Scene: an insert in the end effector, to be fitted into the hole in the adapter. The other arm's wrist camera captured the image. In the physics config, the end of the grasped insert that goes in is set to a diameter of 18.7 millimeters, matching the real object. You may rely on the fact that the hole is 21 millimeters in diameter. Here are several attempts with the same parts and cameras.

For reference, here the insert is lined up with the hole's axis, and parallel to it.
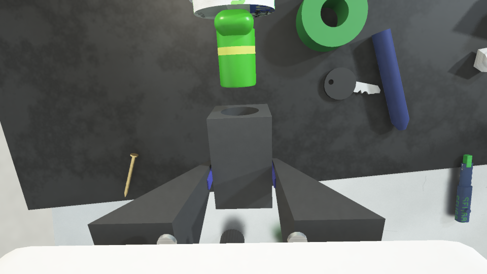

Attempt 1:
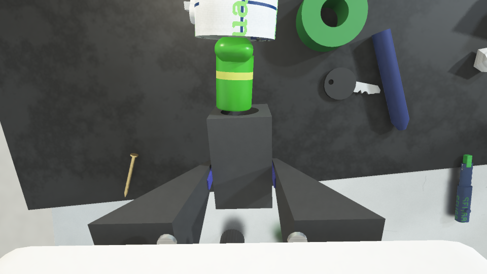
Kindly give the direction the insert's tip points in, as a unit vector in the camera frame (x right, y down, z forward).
[-0.04, 0.94, 0.34]

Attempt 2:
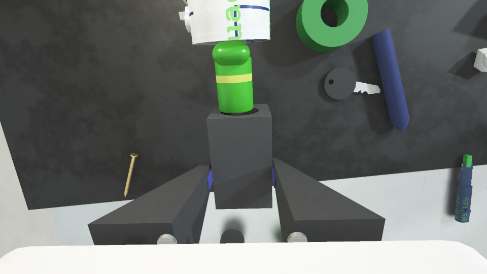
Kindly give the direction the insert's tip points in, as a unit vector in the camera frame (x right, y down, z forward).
[0.06, 0.94, 0.34]

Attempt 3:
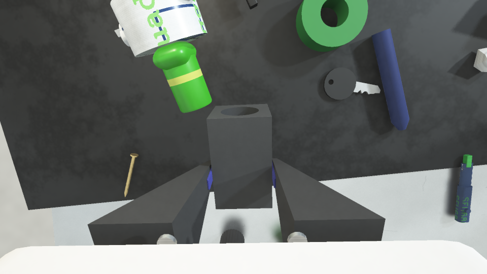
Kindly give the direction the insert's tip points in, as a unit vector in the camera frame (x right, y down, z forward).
[0.30, 0.88, 0.37]

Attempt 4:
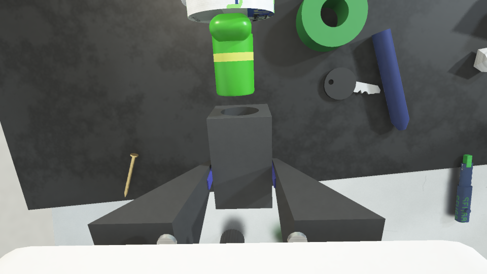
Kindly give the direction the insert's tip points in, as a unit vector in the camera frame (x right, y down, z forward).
[0.05, 0.94, 0.33]

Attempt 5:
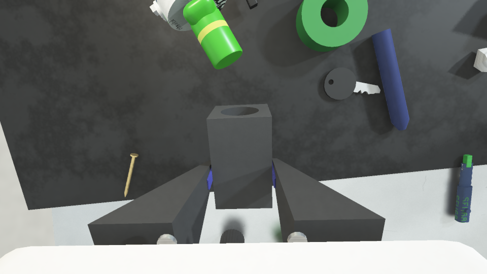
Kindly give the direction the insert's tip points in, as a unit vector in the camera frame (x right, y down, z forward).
[0.50, 0.86, 0.02]

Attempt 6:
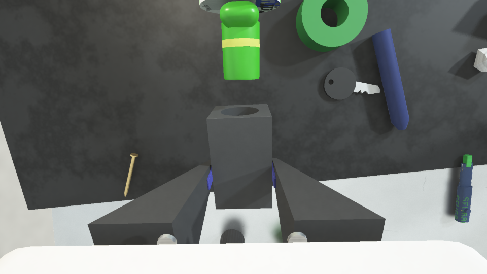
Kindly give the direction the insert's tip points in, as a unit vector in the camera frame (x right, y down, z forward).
[0.02, 0.95, 0.30]

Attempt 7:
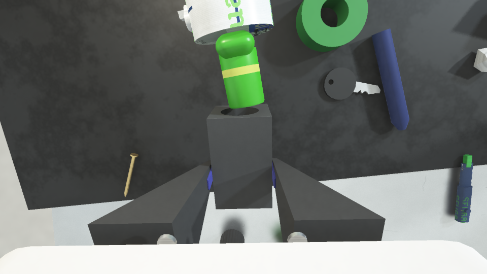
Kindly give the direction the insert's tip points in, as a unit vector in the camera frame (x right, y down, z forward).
[0.19, 0.95, 0.26]
